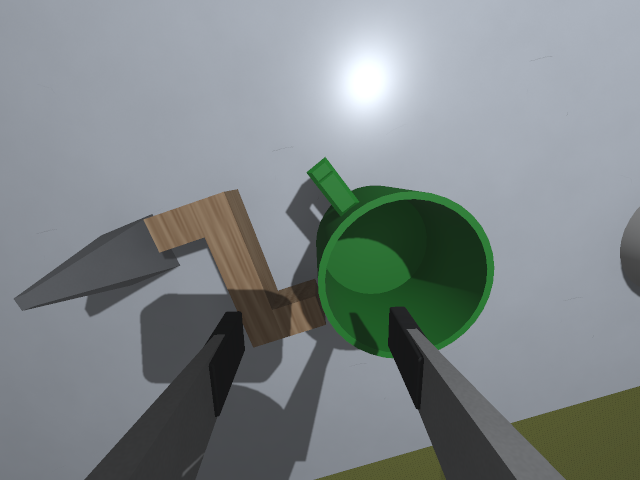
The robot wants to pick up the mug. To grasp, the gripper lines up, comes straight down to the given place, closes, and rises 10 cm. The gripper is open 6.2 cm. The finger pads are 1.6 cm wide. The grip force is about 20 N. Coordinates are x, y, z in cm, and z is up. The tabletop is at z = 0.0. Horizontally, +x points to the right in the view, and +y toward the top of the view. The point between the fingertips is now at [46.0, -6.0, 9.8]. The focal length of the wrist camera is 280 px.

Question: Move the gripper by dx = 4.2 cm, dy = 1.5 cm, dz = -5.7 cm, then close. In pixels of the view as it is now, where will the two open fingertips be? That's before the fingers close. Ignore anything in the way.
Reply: [333, 258] and [433, 255]

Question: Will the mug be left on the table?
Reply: Yes
